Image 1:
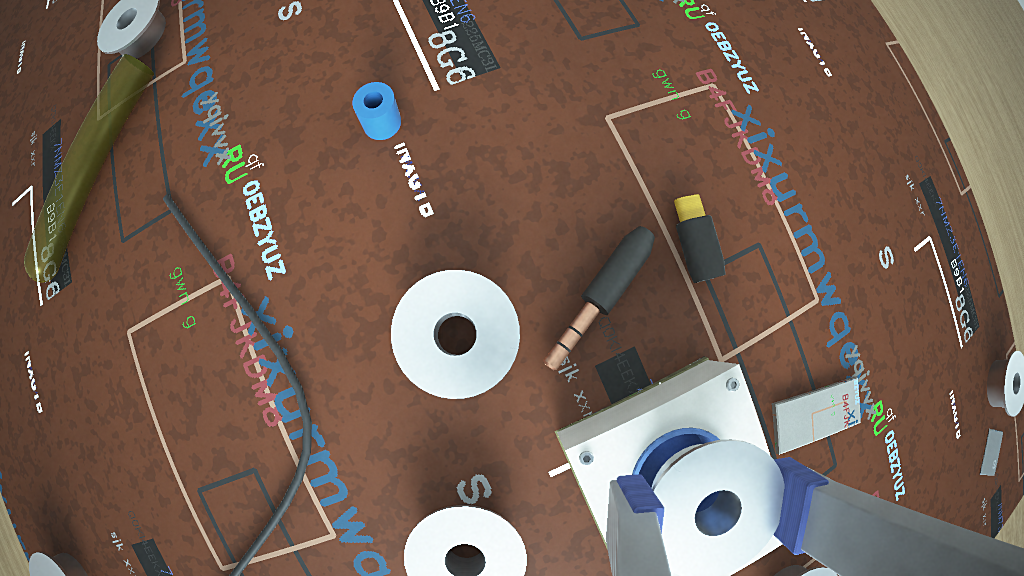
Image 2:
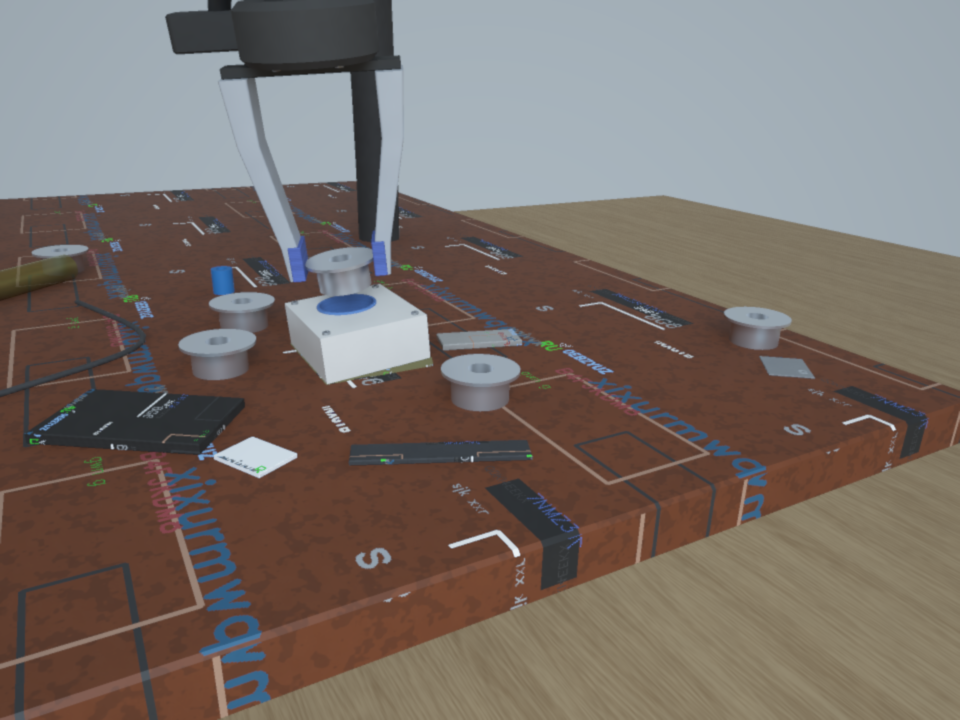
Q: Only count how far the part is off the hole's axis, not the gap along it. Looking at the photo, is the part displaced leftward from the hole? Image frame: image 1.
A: No
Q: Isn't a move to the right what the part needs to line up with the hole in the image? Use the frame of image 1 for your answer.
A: No
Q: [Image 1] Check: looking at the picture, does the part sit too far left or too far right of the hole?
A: Too far right
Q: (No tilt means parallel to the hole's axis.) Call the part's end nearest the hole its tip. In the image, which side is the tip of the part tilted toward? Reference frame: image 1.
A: Right
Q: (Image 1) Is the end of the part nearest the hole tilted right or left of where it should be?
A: right
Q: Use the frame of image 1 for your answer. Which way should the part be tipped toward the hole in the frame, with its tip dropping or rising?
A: dropping
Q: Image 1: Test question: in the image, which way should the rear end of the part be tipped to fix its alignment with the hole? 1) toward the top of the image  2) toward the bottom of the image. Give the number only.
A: 1
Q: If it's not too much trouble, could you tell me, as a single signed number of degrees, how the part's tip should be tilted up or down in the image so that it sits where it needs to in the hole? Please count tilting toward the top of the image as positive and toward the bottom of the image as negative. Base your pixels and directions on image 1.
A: -2°
